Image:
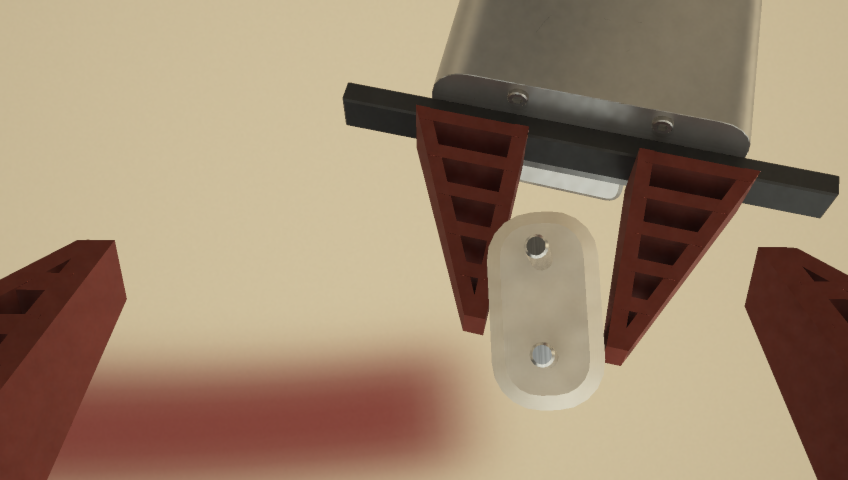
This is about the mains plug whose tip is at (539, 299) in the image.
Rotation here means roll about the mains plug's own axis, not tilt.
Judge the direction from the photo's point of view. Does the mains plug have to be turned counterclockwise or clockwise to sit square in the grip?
clockwise
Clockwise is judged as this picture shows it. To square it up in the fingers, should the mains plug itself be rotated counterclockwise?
no
